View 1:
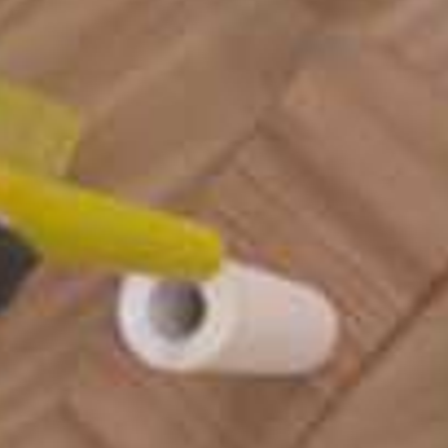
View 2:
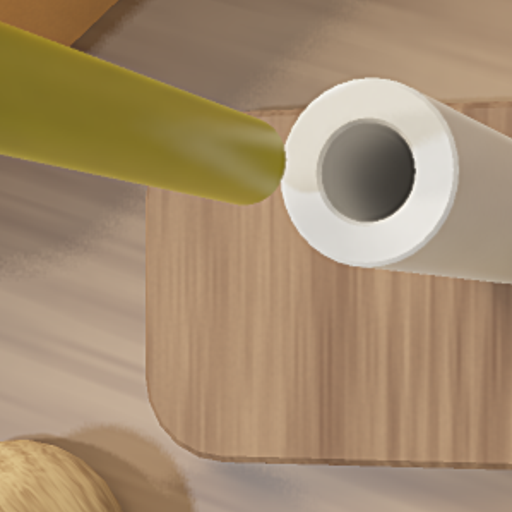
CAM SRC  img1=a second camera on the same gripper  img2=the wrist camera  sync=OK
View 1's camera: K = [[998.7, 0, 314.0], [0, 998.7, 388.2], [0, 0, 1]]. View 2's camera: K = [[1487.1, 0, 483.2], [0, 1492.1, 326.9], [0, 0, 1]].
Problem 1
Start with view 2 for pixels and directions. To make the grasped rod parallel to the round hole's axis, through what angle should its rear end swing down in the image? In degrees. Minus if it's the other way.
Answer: 1

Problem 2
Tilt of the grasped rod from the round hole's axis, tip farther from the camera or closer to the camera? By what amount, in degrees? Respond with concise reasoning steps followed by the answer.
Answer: If it were straight, the grasped rod would be seen about 25° from end-on
It's seen about 22° from end-on
Its rear end leans 25 - 22 = 3° closer to the camera, so its tip points farther from the camera
So: 3 deg farther

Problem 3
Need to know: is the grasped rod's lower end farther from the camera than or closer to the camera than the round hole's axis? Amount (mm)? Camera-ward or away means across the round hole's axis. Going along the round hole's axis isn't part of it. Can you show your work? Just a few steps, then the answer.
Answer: View 2: tip at (247, 161), round hole at (366, 172)
View 1: tip at (200, 254), round hole at (174, 308)
Let g be the gap along the axis, d the offset away from view 2's camera, and s the offset downward in view 2
s ≈ 2.0 mm
In view 2 it looks 10.6 mm out along the axis: 0.35 g + 0.94 d - 0.02 s = 10.6
In view 1 it looks -2.2 mm out along the axis: 0.41 g - 0.67 d + 0.62 s = -2.2
Solving: g = 6.3 mm, d = 9.0 mm
So: 9.0 mm farther
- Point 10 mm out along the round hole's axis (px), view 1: (143, 302)
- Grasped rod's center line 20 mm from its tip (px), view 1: (128, 239)
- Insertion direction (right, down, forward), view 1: [0.27, -0.01, 0.96]
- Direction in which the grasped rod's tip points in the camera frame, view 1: [0.30, -0.04, 0.95]
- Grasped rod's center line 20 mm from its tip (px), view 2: (151, 133)
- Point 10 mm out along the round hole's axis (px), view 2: (328, 160)
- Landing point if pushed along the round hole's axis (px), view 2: (274, 168)
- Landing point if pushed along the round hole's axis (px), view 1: (217, 260)

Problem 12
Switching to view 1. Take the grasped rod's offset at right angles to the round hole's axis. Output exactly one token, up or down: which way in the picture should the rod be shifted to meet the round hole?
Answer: down

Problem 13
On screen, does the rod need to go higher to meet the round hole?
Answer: No

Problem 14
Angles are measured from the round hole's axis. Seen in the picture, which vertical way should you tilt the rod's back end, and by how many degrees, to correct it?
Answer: Up, 2°
